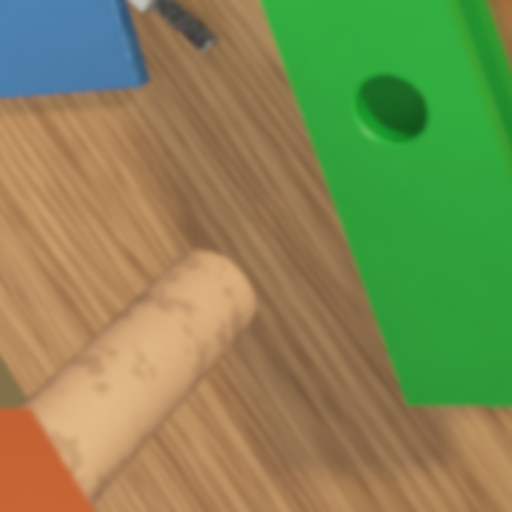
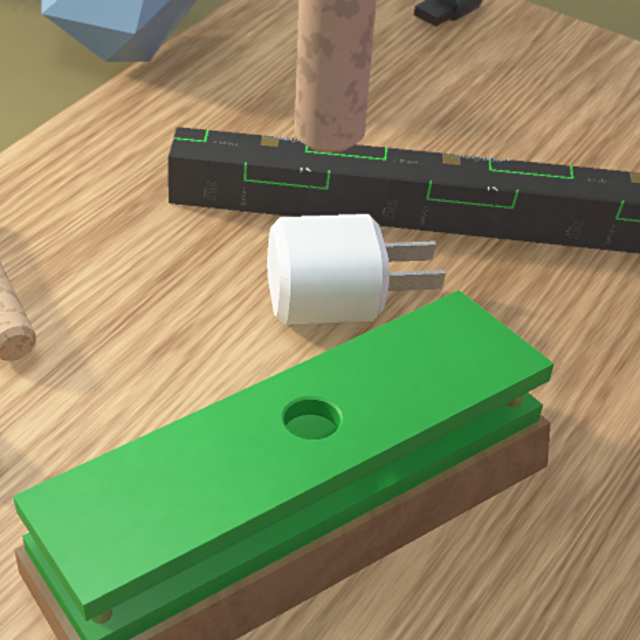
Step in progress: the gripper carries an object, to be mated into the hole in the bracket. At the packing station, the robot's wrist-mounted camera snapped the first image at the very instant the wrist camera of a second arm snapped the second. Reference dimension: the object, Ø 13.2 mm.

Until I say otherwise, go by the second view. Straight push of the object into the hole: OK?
Yes. It's lined up and straight, so slide it straight in.
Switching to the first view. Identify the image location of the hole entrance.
[389, 110]
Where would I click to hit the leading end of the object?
[216, 288]
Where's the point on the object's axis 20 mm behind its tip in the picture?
[150, 356]
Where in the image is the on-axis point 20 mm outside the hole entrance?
[352, 148]
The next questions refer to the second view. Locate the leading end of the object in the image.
[329, 138]
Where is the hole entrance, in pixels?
[312, 417]
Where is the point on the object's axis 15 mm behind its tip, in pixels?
[333, 65]
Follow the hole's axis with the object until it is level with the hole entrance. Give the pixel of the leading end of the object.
[312, 417]
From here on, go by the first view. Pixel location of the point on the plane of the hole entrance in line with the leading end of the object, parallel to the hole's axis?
[389, 110]
